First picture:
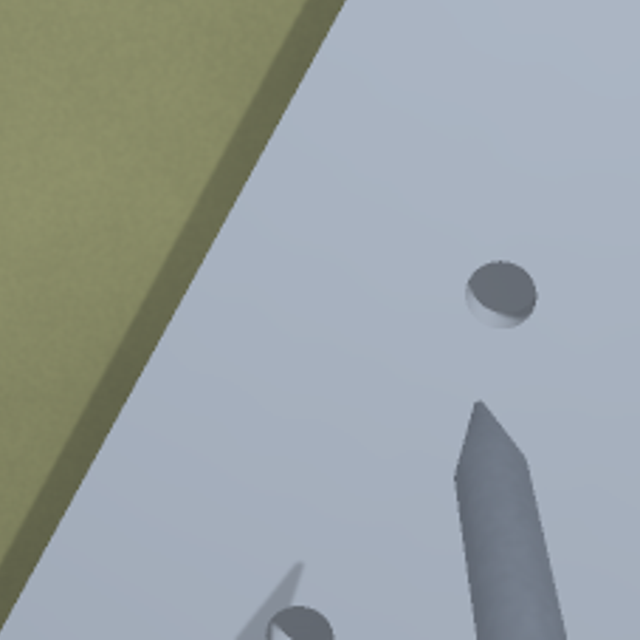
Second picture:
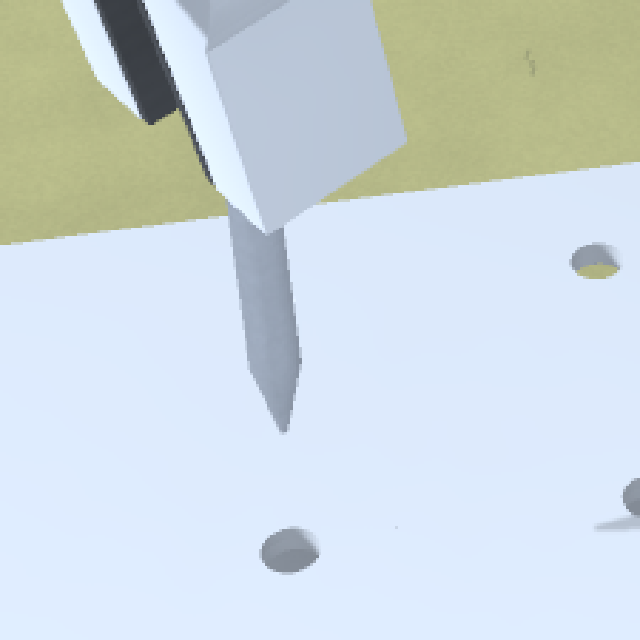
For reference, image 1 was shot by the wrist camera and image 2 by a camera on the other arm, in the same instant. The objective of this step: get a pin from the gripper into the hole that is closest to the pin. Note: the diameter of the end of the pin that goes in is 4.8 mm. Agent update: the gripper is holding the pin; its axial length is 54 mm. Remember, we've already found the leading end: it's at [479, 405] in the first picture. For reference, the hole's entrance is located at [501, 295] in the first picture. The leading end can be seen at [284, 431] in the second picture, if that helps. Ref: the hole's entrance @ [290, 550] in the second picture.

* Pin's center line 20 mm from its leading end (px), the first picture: [520, 633]
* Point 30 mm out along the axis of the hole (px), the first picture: [448, 512]
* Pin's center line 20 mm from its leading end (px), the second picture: [258, 239]
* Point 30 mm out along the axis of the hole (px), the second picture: [253, 322]
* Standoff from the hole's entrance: 15.3 mm
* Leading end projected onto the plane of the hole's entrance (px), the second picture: [302, 543]
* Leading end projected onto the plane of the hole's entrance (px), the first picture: [501, 310]
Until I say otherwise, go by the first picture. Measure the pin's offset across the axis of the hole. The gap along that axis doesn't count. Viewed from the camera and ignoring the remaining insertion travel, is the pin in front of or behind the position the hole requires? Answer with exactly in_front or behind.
behind
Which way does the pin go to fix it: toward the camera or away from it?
Toward the camera, 1.3 mm.
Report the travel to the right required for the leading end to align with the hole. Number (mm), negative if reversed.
-0.3
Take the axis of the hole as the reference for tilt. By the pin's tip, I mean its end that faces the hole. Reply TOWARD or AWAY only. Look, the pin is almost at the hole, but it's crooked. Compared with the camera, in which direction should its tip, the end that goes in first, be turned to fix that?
AWAY
